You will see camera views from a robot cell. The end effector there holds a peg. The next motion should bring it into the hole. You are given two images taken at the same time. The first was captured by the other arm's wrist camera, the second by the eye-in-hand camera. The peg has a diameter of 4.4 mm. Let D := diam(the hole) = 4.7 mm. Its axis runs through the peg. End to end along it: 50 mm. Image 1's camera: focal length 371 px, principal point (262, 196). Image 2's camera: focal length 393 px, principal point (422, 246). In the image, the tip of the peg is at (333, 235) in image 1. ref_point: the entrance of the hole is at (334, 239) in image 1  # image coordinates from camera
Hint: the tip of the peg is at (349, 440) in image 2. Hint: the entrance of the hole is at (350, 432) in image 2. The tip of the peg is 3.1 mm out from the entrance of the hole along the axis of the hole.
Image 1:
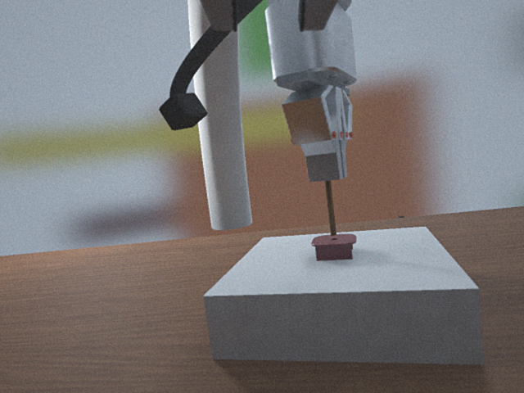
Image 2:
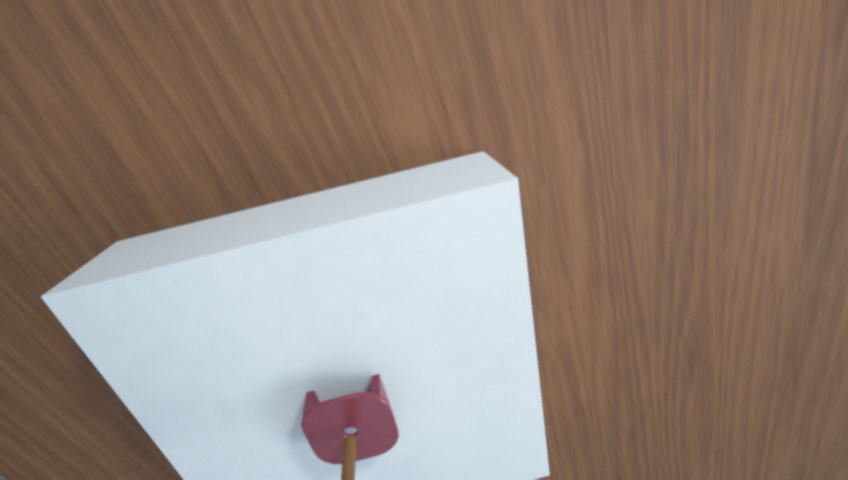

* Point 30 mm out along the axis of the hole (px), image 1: (329, 197)
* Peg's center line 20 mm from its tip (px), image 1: (330, 207)
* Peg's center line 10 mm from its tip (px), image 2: (348, 467)
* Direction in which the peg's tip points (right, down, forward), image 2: [-0.13, -0.42, 0.90]
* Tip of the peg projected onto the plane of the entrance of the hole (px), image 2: (350, 432)
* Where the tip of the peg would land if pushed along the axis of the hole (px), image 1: (334, 239)
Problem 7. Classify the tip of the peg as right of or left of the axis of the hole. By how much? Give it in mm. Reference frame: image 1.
0.1 mm left
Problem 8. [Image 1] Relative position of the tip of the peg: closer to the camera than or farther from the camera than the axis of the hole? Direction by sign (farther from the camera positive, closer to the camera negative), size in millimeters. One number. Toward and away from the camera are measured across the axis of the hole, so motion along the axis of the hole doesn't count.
-0.1
